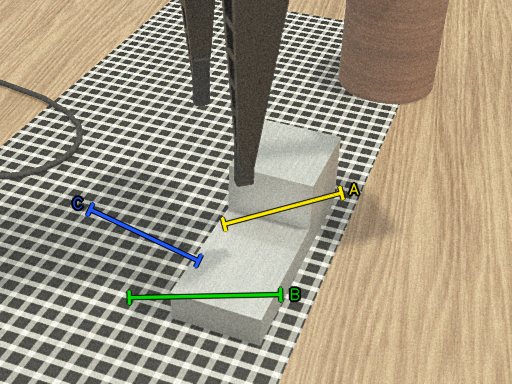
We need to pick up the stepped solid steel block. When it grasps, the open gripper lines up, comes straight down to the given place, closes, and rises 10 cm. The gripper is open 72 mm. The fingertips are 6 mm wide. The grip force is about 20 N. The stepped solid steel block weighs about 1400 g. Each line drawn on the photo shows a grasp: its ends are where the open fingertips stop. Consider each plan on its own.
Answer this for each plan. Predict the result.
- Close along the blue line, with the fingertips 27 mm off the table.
The fingers miss it, and close on air.
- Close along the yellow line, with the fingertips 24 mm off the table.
It slips out as the fingers close.
